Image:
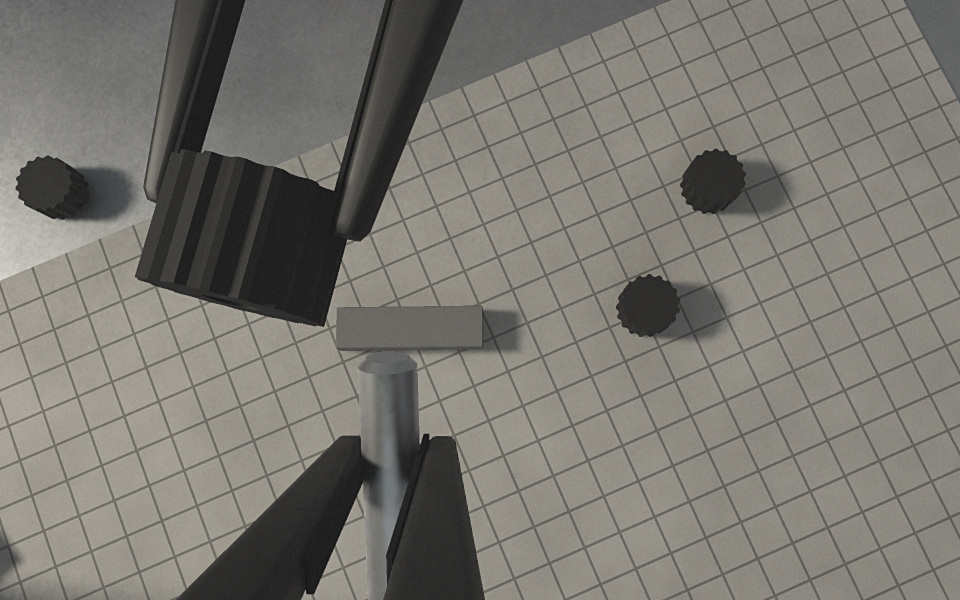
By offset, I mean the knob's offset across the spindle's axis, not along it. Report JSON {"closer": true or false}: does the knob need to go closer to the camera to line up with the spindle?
{"closer": true}

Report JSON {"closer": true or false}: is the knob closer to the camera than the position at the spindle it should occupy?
{"closer": false}

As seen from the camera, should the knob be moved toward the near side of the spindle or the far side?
near

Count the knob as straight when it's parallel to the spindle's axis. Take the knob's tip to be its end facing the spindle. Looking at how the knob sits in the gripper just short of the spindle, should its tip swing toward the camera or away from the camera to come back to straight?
Its tip should swing 18° away from the camera.

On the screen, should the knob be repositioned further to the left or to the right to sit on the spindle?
It should be repositioned further to the right.

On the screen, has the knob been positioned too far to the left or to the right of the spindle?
It has been positioned too far to the left.

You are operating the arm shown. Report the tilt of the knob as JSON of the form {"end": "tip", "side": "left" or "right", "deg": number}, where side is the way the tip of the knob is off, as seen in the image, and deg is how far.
{"end": "tip", "side": "left", "deg": 18}

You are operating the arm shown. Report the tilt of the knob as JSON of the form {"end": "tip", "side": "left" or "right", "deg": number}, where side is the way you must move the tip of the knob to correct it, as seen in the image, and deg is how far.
{"end": "tip", "side": "right", "deg": 18}
